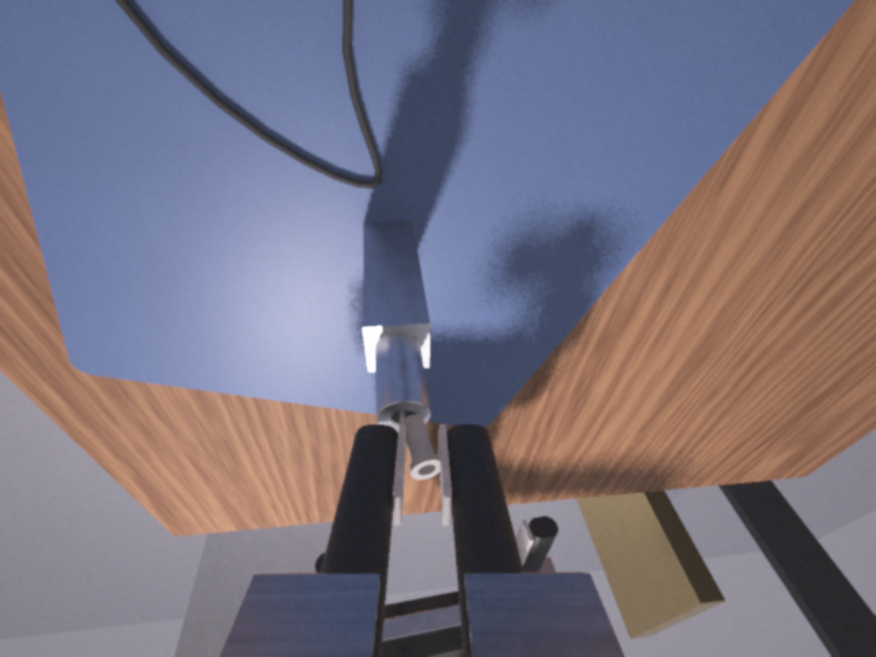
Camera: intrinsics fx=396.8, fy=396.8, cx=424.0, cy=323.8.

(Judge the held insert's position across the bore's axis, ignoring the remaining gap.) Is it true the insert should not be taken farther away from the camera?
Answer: Yes

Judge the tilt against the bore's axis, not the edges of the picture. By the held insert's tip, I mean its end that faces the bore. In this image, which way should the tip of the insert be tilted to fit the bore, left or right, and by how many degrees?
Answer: Right, 9 degrees

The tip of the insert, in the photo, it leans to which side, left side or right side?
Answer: left

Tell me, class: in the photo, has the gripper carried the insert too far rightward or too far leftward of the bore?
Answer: It has carried it too far rightward.

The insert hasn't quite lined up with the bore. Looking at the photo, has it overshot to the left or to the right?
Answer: It has overshot to the right.

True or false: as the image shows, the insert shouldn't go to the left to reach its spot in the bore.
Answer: False
